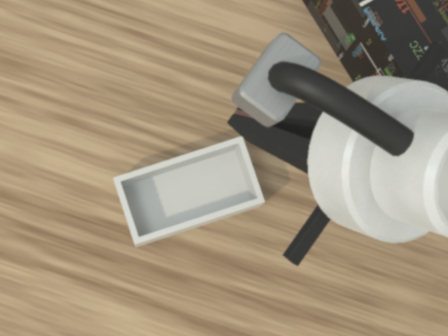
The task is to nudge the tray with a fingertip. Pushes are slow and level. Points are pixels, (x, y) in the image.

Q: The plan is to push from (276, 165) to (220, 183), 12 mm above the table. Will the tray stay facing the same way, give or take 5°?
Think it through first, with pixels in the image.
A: In the image, it goes mostly left.
The center of mass is at (187, 193).
The push's line passes through the center of mass.
Pushing left, through the center of mass, slides it with almost no turn.
Answer: Yes.
